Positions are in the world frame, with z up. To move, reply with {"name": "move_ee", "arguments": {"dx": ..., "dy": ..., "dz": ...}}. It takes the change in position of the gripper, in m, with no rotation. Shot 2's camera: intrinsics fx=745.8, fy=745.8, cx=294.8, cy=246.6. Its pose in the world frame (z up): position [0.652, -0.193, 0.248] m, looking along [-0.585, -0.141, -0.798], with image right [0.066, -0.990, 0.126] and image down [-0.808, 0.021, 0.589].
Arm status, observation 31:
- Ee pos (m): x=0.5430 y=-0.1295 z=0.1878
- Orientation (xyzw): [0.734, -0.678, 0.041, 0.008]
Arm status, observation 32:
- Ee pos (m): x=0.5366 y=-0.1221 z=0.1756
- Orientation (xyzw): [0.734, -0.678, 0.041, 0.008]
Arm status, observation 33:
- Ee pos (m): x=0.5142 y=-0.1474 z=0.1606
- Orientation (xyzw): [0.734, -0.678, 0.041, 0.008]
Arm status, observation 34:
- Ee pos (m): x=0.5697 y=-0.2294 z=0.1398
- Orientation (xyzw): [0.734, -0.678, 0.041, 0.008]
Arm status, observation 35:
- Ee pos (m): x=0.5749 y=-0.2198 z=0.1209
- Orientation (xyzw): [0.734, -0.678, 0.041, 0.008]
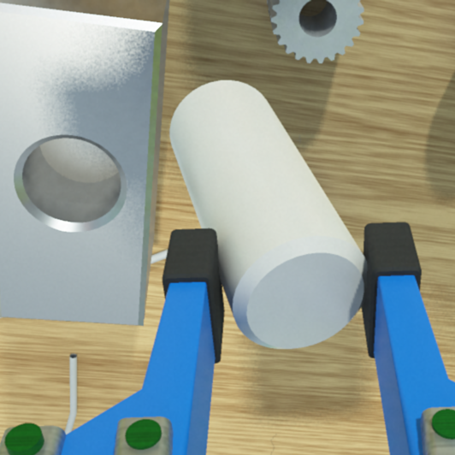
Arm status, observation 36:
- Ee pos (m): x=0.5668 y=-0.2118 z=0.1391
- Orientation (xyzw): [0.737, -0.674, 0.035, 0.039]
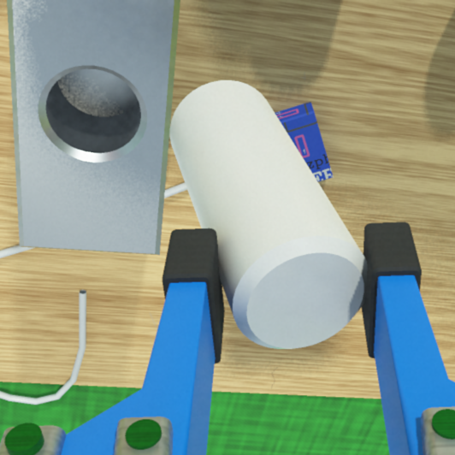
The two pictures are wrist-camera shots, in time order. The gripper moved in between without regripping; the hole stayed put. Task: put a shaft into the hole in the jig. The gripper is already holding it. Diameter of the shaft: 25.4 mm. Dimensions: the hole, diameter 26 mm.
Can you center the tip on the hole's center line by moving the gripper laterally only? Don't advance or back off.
{"name": "move_ee", "arguments": {"dx": -0.0127, "dy": 0.0339, "dz": 0.0000}}

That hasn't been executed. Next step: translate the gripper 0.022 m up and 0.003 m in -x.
{"name": "move_ee", "arguments": {"dx": -0.0030, "dy": 0.0000, "dz": 0.0220}}

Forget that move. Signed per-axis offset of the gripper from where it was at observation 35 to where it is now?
x=-0.0081 y=0.0080 z=0.0182

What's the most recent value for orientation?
[0.737, -0.674, 0.035, 0.039]
